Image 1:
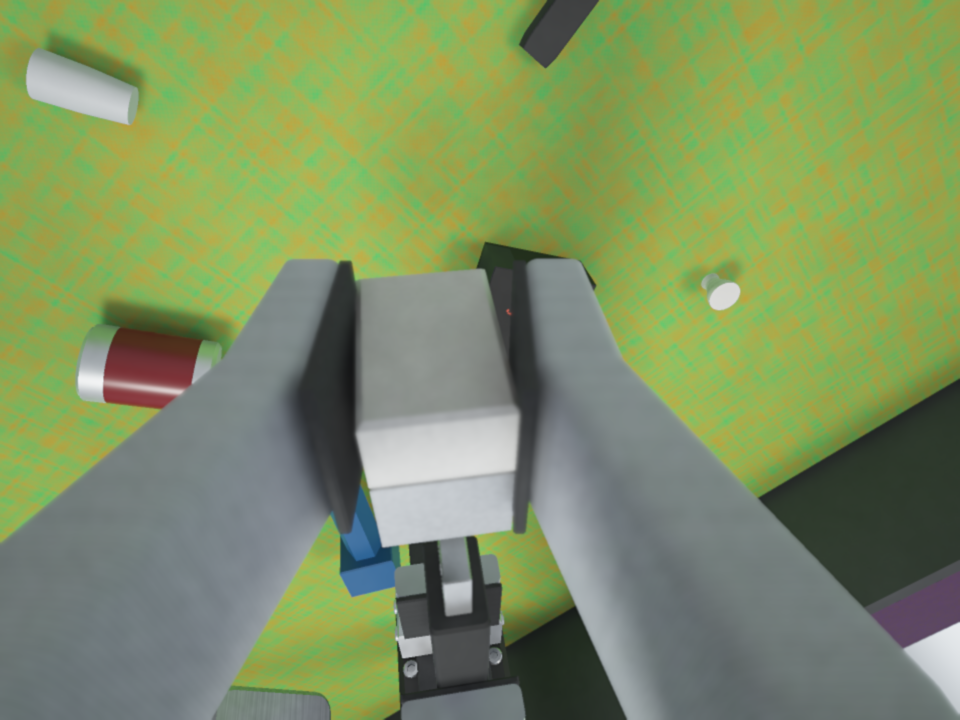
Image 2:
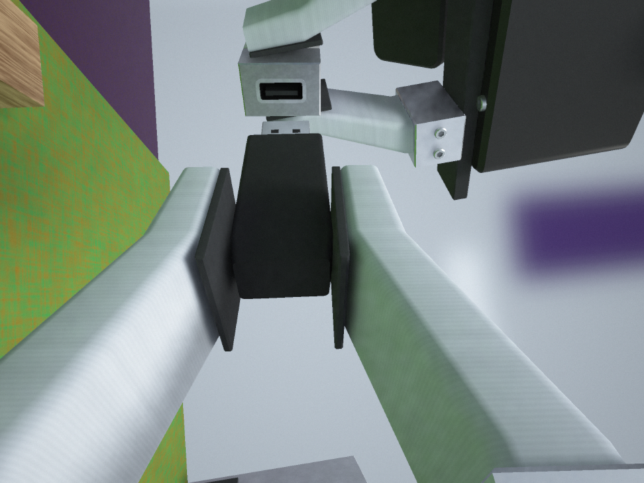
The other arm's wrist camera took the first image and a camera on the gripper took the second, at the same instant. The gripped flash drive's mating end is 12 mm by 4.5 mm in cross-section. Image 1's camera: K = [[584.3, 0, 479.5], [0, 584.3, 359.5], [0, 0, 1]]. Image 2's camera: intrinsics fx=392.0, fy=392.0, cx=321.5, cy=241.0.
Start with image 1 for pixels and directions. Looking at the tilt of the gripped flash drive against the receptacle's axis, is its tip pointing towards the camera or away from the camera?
away
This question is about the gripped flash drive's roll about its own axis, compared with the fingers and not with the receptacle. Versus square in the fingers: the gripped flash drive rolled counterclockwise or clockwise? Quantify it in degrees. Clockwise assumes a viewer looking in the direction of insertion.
0.0 deg
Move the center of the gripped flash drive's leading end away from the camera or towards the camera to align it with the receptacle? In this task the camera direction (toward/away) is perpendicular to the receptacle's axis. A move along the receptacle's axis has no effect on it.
away
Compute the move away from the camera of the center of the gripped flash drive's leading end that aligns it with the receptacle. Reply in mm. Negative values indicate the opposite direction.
2
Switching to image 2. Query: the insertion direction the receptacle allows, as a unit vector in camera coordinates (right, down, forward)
[-0.03, -0.69, 0.73]
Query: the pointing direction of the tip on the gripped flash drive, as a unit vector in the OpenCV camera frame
[-0.06, -0.68, 0.73]
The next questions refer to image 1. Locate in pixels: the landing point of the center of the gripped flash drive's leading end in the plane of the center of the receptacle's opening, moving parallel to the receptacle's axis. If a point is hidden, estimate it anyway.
(449, 474)
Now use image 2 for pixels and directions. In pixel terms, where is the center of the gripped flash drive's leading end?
(286, 128)
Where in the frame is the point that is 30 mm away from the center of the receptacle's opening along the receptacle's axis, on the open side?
(275, 141)
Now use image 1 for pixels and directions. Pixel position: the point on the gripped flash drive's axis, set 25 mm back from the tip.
(456, 612)
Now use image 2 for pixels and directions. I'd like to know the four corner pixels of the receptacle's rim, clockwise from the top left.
(258, 82), (302, 82), (302, 99), (260, 99)
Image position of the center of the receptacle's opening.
(281, 91)
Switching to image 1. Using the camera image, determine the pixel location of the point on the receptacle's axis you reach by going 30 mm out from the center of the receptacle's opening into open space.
(445, 560)
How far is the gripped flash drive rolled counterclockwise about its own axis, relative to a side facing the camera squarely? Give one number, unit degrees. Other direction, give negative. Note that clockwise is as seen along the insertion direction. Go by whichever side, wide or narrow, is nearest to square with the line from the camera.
-3.9
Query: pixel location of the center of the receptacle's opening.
(438, 461)
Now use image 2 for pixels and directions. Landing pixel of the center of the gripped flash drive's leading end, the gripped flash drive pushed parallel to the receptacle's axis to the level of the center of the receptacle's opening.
(289, 95)
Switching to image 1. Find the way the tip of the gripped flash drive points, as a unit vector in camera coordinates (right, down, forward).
[0.01, -0.72, -0.69]
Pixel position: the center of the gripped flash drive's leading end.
(453, 546)
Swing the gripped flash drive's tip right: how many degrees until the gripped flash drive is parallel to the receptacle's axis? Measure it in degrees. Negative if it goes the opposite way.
0.0
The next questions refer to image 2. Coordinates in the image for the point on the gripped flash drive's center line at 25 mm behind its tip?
(285, 184)
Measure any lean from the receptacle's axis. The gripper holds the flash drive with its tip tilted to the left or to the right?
The tip is tilted to the left.
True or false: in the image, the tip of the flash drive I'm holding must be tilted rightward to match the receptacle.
True
